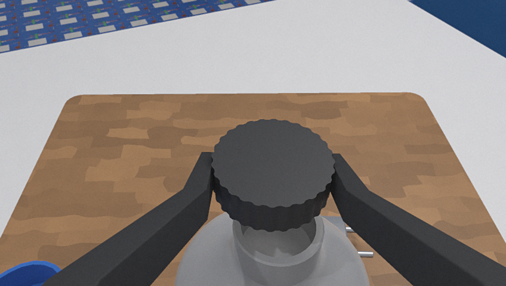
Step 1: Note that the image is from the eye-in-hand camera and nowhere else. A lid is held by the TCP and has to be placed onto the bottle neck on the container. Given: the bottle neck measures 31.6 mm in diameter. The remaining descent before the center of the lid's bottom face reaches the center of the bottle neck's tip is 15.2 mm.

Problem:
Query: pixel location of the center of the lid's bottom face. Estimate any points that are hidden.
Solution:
(271, 183)
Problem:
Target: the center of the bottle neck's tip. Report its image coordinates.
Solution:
(278, 224)
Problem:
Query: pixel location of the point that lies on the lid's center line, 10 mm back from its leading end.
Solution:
(272, 162)
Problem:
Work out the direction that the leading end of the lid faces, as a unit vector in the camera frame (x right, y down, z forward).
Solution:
[-0.02, 0.73, 0.69]
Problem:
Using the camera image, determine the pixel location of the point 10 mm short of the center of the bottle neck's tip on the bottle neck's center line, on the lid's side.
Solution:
(280, 206)
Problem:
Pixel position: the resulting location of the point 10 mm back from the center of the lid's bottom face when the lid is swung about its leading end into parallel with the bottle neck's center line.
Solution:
(272, 162)
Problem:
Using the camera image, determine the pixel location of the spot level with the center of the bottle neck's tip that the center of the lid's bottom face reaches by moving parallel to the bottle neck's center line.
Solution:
(269, 211)
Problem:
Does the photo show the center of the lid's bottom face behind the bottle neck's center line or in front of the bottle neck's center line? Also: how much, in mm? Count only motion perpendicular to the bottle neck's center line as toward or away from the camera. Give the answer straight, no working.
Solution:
Behind, 4.9 mm
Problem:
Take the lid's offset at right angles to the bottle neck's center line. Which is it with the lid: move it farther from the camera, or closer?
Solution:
Move it closer to the camera, 4.9 mm.
